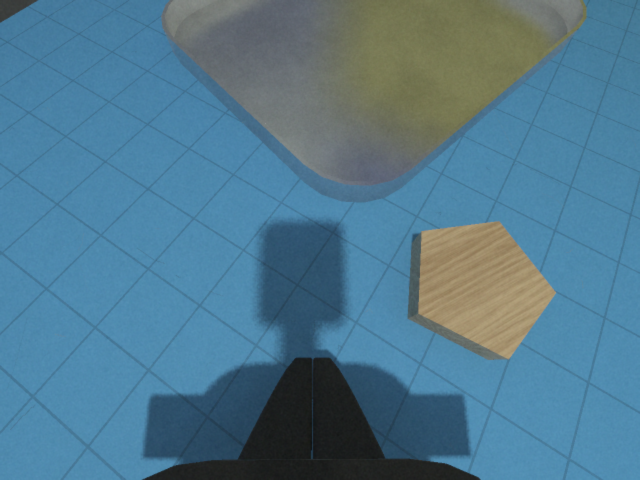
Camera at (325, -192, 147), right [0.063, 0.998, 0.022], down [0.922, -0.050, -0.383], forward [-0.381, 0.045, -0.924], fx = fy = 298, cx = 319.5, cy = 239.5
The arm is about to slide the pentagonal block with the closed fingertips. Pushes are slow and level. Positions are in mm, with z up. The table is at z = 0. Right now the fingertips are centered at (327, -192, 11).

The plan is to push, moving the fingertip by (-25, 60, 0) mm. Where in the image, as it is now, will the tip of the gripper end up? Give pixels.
(440, 300)

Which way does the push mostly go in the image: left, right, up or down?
right

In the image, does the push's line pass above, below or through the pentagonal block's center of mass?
Through it

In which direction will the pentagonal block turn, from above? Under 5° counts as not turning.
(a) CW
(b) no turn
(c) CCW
b

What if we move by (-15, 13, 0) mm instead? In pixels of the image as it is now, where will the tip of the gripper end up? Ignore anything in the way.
(340, 329)

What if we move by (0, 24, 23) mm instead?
(380, 365)
